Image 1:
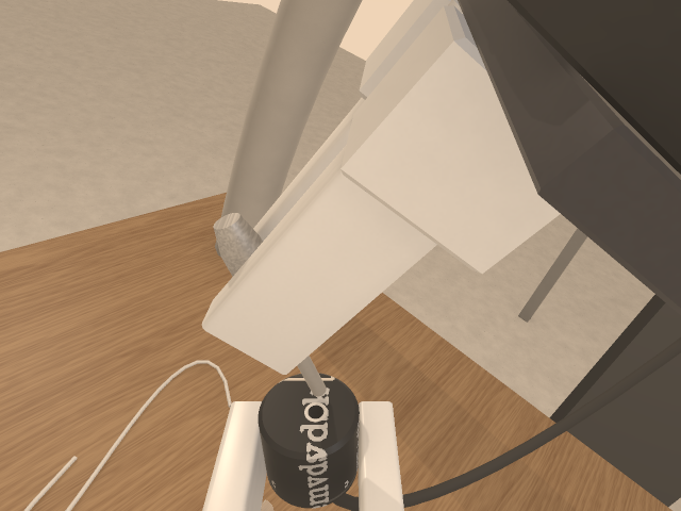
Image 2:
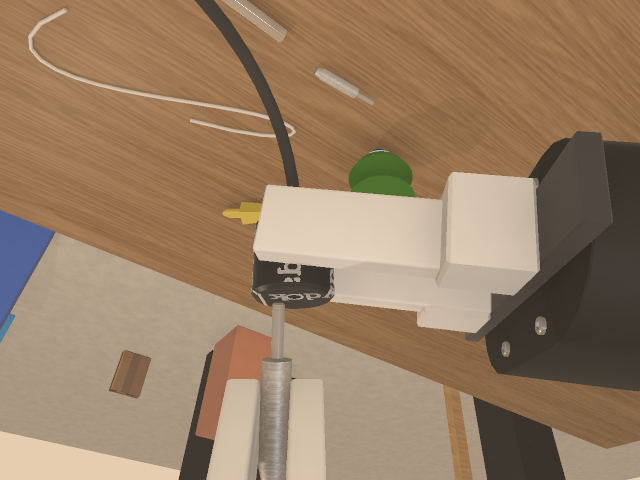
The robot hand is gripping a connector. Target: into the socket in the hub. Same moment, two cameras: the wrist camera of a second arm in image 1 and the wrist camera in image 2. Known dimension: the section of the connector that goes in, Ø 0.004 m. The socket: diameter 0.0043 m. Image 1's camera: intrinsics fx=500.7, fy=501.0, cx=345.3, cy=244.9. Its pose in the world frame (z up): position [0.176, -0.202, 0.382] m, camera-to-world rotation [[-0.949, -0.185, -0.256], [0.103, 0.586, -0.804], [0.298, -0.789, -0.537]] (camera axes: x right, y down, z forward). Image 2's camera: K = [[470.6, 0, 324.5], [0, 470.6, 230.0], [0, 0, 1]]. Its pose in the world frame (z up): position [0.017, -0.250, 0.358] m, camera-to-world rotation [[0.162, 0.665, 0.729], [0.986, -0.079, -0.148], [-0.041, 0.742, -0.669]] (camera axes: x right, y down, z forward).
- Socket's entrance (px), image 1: x=315, y=412
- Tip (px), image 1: x=320, y=392
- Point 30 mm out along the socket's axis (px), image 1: x=311, y=333
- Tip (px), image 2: x=278, y=302
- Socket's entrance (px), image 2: x=294, y=296
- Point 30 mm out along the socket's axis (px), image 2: x=292, y=393
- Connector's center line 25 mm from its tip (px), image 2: x=276, y=382
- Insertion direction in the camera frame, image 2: [-0.01, -0.91, 0.42]
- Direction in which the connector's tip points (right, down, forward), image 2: [0.02, -0.99, 0.10]
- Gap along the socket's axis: 2.1 mm
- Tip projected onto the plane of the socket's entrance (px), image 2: x=278, y=296
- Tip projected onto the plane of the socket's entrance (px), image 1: x=320, y=396
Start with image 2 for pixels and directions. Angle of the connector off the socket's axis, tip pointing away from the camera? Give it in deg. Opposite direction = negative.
-19
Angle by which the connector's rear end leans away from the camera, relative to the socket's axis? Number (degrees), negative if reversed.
19
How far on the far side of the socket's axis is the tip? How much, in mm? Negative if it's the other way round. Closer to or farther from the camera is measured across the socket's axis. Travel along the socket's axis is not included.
-0.3
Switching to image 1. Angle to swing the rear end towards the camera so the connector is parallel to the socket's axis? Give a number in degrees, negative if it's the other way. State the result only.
5
